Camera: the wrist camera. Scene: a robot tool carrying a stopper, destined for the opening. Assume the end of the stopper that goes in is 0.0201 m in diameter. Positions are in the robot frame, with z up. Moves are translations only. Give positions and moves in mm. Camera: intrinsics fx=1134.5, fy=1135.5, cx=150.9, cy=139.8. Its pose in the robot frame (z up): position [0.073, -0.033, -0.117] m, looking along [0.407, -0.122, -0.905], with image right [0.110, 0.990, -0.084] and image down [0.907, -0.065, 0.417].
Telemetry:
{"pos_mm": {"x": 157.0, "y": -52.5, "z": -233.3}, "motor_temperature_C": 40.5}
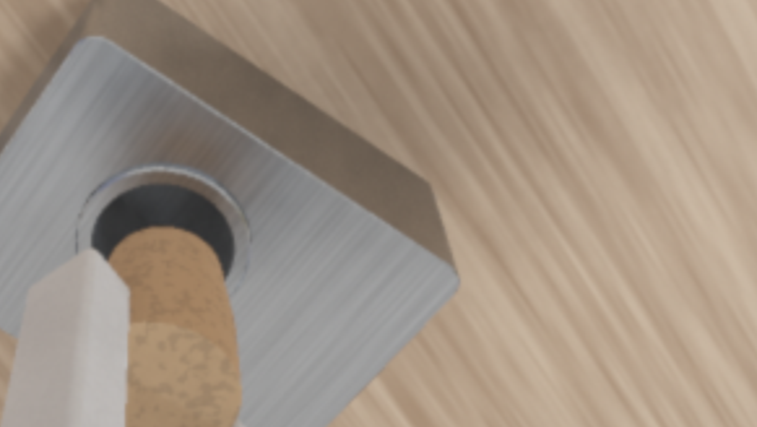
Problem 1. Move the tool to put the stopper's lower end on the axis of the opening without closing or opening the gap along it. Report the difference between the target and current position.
{"x": -1.1, "y": -0.6, "z": 0.0}

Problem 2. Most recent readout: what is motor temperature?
40.5 C

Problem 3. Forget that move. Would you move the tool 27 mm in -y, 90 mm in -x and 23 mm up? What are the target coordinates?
{"x": 67.0, "y": -79.5, "z": -210.3}
